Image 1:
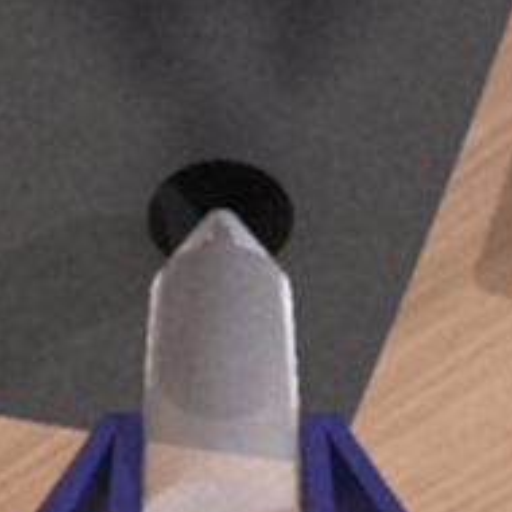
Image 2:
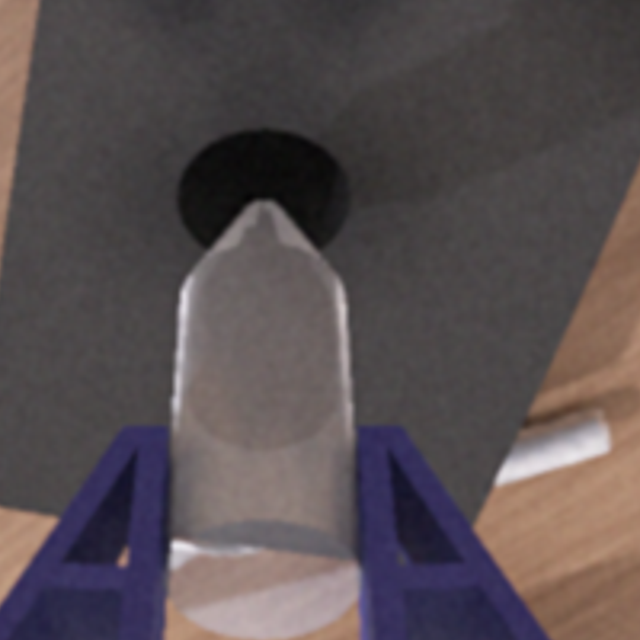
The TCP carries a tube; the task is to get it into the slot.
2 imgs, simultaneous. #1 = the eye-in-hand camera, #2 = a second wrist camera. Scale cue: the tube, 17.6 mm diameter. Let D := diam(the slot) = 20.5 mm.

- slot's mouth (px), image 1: (220, 220)
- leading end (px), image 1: (220, 222)
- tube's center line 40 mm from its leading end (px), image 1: (221, 436)
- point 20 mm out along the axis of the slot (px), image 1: (220, 314)
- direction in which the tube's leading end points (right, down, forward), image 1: [0.00, -0.50, 0.87]
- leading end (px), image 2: (263, 216)
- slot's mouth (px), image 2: (263, 200)
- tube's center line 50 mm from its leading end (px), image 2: (262, 548)
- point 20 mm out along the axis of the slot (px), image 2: (263, 313)
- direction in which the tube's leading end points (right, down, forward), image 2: [0.00, -0.50, 0.87]
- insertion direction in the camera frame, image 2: [0.00, -0.50, 0.87]
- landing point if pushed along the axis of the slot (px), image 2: (263, 206)
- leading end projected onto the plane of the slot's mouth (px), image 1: (220, 214)
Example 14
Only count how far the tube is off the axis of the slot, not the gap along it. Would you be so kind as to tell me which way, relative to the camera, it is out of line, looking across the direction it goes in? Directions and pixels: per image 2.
Away from the camera
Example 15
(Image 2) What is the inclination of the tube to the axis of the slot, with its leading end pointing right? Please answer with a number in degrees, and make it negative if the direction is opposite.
0
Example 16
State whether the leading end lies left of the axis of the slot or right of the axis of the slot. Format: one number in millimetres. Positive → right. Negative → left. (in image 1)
0
